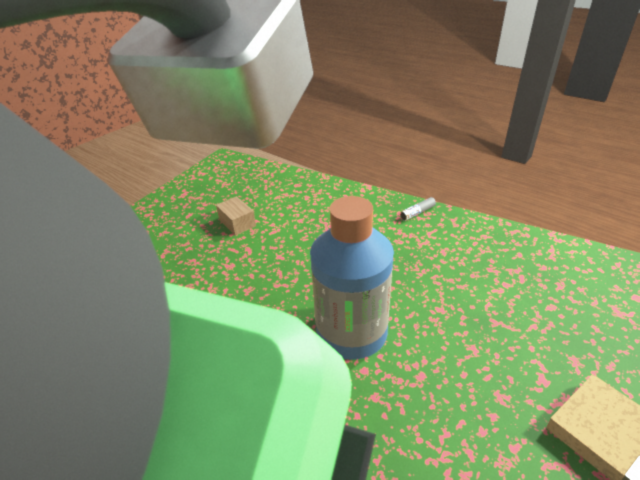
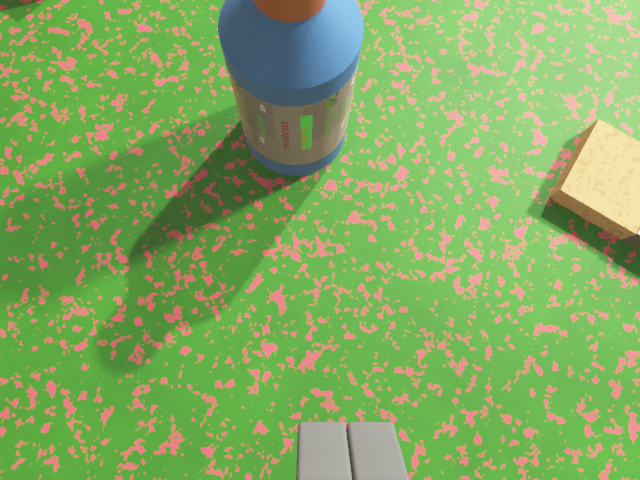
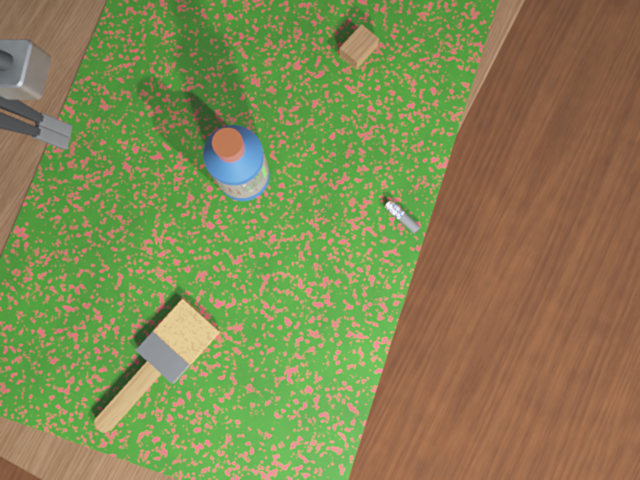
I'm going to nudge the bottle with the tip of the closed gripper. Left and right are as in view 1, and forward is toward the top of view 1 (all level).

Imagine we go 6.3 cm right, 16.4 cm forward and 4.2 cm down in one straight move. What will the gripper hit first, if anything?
The bottle
